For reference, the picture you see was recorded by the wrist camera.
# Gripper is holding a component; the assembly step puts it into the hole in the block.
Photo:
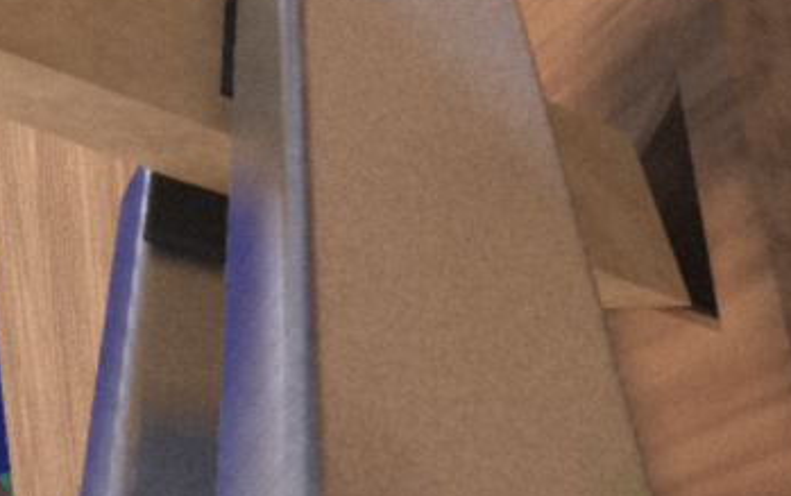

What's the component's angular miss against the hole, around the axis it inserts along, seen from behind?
14 degrees counterclockwise

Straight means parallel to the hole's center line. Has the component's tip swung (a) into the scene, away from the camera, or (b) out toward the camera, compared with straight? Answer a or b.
a

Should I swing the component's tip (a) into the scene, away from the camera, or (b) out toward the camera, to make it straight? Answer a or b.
b

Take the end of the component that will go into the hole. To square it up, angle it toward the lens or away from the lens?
Toward the lens

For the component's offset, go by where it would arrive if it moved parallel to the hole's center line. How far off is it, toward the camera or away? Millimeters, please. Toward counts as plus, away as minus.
+2 mm

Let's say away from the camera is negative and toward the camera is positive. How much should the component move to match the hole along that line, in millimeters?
-2 mm

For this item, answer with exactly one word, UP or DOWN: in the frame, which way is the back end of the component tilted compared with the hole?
UP

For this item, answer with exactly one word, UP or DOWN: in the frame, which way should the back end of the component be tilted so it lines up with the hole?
DOWN

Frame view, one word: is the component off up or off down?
down
